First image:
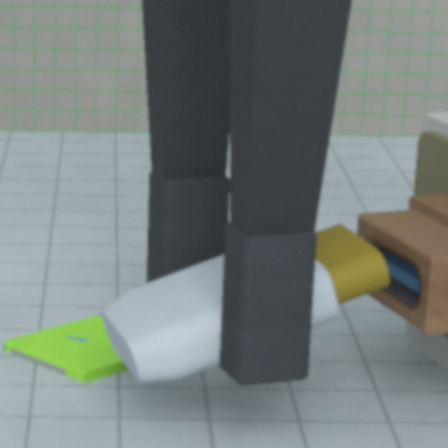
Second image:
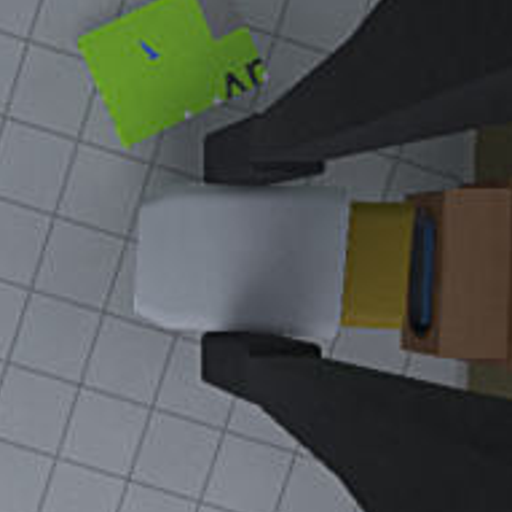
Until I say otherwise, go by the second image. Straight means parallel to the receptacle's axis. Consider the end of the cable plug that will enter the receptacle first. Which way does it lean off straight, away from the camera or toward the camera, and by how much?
Toward the camera, 18°

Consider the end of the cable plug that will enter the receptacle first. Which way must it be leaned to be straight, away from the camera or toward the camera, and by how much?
Away from the camera, 18°

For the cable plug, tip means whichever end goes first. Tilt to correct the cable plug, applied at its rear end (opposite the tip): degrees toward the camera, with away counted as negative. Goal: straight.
18°

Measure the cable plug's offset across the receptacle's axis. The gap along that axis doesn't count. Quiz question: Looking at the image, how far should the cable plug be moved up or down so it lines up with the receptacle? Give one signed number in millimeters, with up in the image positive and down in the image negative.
-1.3 mm

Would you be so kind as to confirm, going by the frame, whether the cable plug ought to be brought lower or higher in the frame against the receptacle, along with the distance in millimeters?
Lower, 1.3 mm

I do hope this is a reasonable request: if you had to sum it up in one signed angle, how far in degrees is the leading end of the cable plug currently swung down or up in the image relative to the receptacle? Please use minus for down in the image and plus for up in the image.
-4°

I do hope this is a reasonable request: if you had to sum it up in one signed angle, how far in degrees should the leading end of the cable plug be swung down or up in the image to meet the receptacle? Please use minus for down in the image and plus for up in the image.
+4°

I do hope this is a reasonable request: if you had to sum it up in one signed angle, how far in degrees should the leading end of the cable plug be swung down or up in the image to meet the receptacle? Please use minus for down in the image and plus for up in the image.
+4°

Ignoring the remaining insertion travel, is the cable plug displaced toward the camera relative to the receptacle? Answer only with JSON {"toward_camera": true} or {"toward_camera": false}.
{"toward_camera": true}

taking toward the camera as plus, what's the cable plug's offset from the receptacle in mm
+3.4 mm
